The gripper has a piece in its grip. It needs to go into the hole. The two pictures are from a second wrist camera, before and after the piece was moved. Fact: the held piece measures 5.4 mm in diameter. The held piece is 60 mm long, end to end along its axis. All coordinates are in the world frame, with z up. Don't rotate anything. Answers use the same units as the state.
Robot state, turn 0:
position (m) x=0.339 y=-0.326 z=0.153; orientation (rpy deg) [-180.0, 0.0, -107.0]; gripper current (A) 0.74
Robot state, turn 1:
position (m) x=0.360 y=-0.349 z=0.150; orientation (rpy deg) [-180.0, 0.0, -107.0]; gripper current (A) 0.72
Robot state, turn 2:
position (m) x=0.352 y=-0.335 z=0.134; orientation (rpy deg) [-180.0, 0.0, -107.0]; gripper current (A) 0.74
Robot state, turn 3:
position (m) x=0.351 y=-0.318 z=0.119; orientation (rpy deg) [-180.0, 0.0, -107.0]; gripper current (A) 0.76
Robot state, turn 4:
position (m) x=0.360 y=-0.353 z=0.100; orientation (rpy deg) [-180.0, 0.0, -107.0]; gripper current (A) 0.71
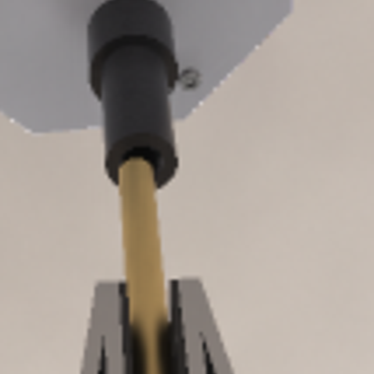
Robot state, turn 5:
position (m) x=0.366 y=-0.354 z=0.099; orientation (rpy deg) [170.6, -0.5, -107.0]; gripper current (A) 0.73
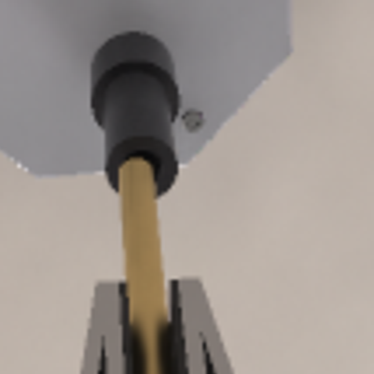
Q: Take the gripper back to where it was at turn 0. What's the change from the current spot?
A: x=-0.027 y=0.028 z=0.054
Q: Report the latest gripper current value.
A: 0.73 A
